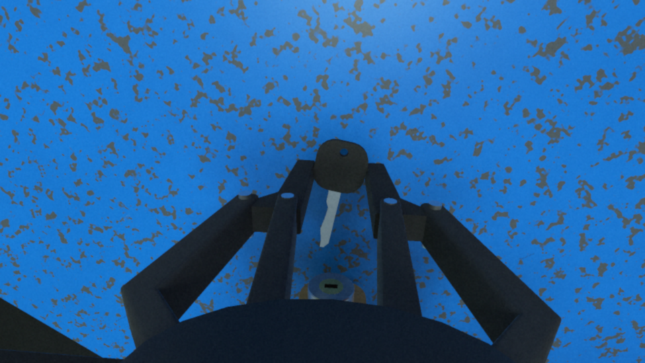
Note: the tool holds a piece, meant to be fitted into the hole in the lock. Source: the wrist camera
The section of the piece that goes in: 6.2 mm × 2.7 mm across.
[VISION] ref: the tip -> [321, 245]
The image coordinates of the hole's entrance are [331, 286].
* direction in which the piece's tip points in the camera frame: [-0.21, 0.92, 0.33]
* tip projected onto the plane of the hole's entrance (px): [320, 271]
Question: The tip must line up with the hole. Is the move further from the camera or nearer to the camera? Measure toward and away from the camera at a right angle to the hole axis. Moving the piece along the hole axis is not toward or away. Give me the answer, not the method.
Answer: nearer
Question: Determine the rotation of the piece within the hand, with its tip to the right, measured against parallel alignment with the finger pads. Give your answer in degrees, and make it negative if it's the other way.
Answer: -10
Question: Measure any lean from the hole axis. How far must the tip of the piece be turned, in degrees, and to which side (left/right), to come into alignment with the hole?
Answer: 10 degrees, right
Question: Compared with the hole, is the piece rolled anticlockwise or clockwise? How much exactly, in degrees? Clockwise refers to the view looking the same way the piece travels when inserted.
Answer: Unclear from this view: probably between 21 deg clockwise and 9 deg anticlockwise. I'd look again from closer, or from another side.
